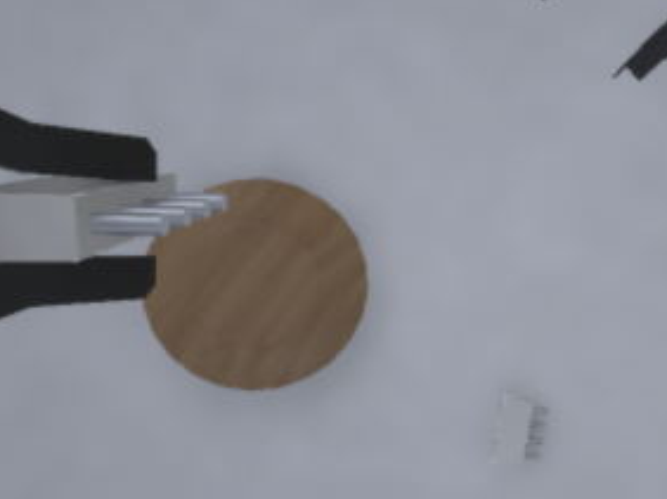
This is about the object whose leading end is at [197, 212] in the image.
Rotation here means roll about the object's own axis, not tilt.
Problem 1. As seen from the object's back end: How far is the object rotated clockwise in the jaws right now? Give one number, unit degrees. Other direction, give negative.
9.8
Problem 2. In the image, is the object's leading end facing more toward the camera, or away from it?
Toward
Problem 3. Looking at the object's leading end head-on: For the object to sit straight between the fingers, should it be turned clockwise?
Yes
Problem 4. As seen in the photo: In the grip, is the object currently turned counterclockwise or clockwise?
Counterclockwise
